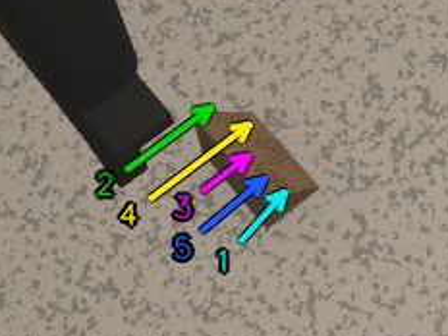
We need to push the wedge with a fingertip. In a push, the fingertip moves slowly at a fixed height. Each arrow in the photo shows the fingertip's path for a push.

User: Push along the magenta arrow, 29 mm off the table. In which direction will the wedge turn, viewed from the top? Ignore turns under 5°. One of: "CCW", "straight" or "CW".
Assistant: straight
